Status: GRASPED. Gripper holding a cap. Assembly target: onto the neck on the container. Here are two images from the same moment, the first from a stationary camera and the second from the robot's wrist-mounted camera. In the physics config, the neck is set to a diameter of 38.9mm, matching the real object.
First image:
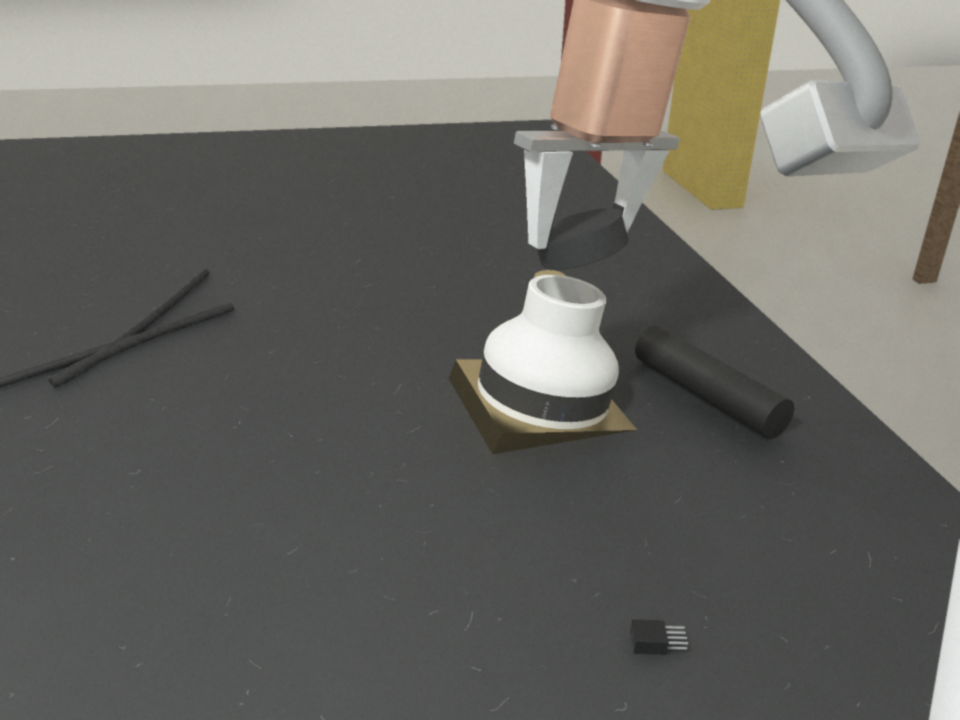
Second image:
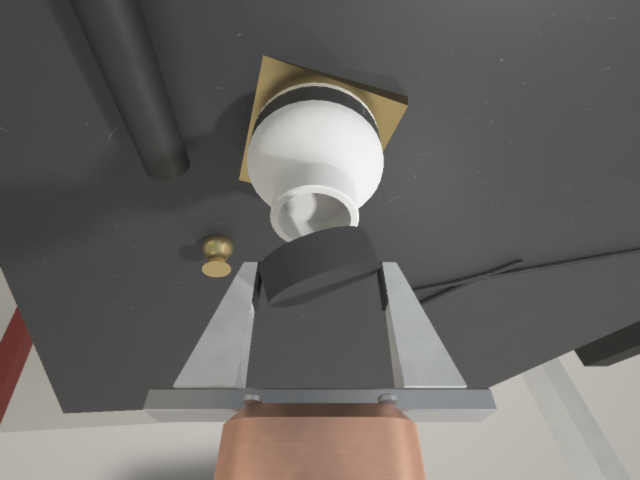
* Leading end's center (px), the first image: (584, 251)
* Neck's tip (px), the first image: (567, 290)
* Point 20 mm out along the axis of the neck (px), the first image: (576, 252)
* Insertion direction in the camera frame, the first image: [-0.18, 0.88, 0.44]
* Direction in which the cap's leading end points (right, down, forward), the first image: [0.30, 0.89, 0.35]
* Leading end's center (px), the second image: (314, 253)
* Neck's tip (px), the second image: (314, 221)
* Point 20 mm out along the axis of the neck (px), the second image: (314, 256)
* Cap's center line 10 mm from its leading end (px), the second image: (322, 277)
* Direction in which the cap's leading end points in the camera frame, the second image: [-0.32, -0.89, 0.33]
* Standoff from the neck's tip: 22 mm
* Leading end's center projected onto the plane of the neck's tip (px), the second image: (314, 212)
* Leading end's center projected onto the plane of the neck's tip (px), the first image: (574, 294)

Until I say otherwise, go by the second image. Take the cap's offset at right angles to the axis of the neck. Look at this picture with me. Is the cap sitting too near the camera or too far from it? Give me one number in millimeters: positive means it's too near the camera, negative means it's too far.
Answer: +5 mm

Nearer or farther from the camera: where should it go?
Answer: farther

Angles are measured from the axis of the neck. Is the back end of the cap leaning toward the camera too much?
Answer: No

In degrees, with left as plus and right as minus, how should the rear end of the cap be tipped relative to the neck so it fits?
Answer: +19°

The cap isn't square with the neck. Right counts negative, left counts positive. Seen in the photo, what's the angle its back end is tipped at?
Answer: -19°
